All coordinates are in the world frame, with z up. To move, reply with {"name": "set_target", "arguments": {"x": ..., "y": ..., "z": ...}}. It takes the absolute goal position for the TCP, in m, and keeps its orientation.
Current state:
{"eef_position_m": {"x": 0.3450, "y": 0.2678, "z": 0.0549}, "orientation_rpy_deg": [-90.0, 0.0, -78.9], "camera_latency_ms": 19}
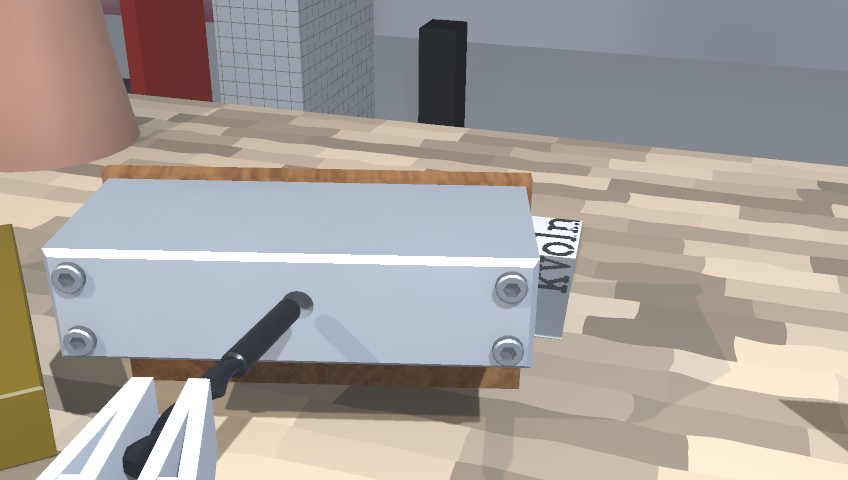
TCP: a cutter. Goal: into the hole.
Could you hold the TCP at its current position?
{"name": "set_target", "arguments": {"x": 0.3450, "y": 0.2678, "z": 0.0549}}
